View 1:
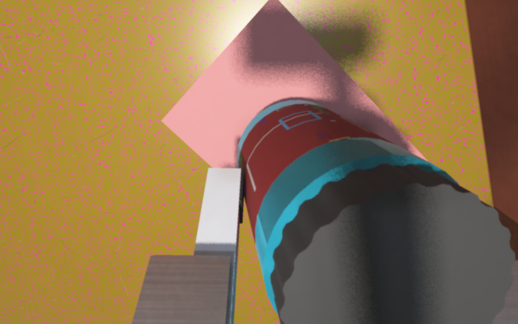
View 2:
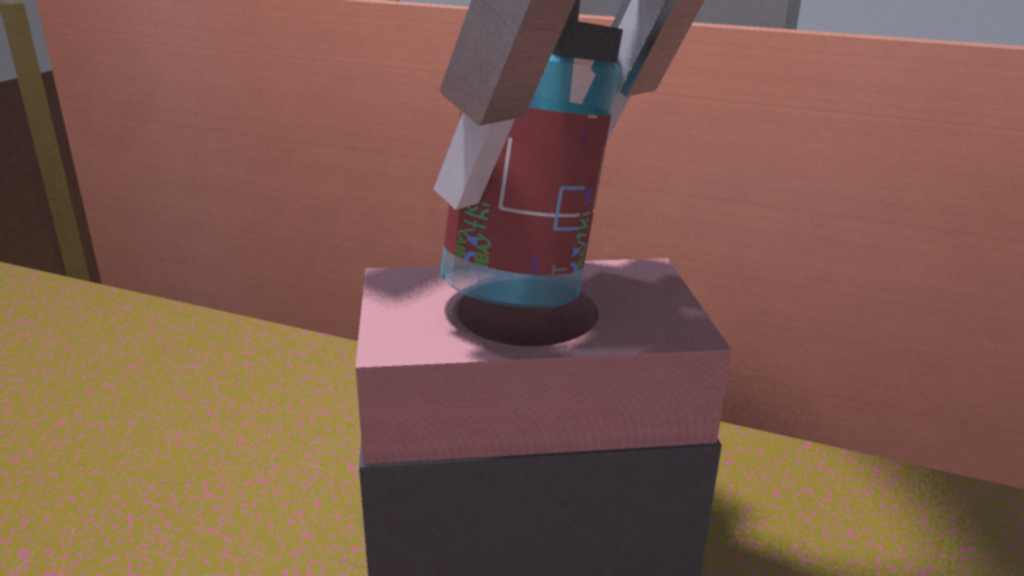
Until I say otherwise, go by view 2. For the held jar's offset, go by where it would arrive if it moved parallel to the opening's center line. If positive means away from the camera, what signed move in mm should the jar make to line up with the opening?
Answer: +1.2 mm
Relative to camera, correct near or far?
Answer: Far
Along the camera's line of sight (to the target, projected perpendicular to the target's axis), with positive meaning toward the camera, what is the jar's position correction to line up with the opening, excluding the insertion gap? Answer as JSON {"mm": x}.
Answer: {"mm": -1.2}
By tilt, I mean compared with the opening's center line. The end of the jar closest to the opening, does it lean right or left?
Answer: It leans left.
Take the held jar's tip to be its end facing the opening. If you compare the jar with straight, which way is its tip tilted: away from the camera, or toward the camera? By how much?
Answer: Toward the camera, 8.8 degrees
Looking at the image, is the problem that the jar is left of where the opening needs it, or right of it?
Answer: It's left of it.
